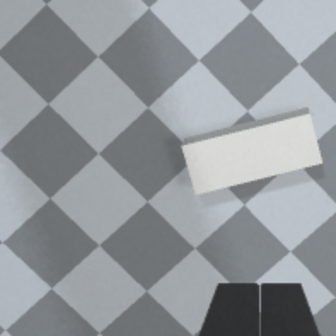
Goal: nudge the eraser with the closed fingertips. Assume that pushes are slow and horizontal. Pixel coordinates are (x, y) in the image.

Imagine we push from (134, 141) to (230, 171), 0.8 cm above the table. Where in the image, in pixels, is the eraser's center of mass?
(252, 150)

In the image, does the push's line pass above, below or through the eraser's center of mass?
Below it

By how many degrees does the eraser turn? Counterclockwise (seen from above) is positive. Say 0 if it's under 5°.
12
